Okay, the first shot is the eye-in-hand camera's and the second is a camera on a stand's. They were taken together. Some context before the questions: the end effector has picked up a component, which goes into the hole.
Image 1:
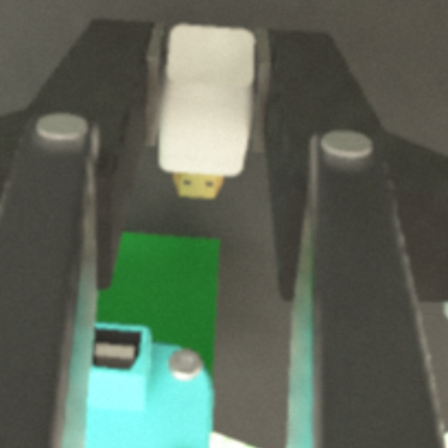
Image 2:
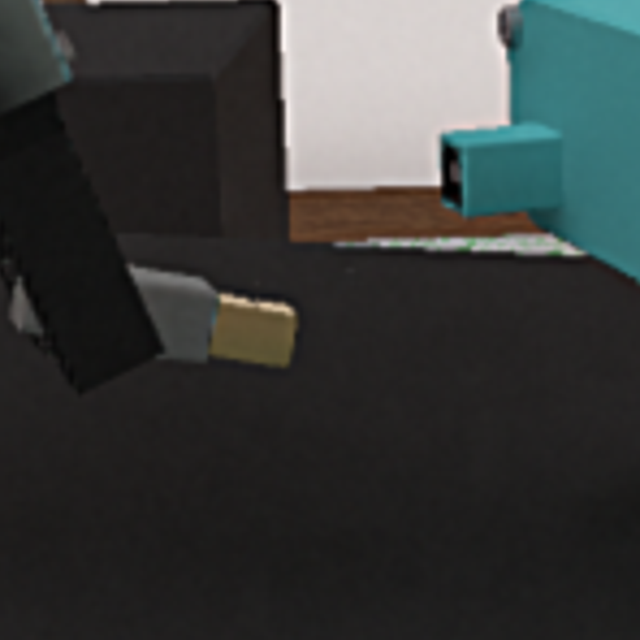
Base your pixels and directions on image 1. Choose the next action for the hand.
Tilt the component's rear end 16 degrees to the far side, pivoting on its tip. Move the component 14 mm left and 22 mm to the near side. Then guide it straight in.
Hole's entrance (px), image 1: (114, 349)
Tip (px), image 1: (198, 177)
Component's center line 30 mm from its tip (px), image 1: (208, 84)
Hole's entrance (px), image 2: (451, 174)
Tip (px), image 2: (288, 336)
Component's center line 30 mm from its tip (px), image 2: (76, 300)
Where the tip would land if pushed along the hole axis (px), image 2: (430, 319)
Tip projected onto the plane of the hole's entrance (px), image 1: (194, 249)

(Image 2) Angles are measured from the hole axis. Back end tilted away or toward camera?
toward
